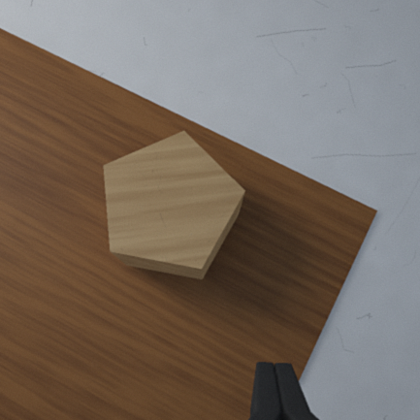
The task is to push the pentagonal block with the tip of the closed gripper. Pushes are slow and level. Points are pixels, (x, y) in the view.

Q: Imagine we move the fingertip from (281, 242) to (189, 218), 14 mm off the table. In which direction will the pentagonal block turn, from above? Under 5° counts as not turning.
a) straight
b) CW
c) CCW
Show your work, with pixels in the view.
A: In the view, it goes mostly left.
The center of mass is at (172, 212).
The push's line passes through the center of mass.
Pushing left, through the center of mass, slides it with almost no turn.
Answer: a
